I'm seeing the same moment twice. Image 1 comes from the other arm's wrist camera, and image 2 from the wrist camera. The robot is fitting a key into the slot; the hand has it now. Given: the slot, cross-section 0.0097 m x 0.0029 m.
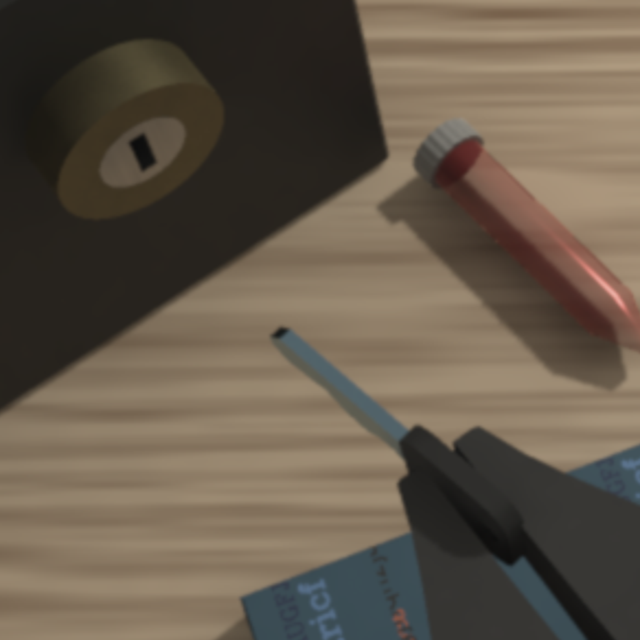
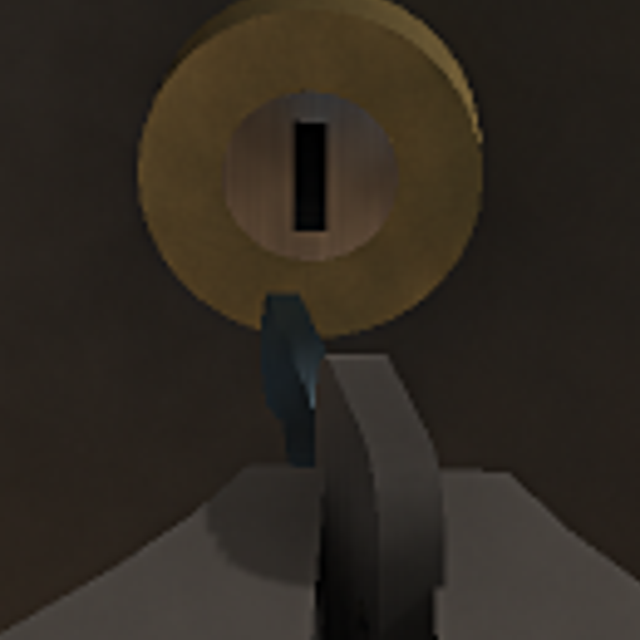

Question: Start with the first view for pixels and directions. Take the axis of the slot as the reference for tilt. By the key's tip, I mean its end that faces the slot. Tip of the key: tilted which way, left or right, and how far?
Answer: 10.7° to the left
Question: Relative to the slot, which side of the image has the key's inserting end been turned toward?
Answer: Left
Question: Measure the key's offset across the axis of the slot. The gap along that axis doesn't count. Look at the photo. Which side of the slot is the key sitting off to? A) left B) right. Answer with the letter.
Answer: A
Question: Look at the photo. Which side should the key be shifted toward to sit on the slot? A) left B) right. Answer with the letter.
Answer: B
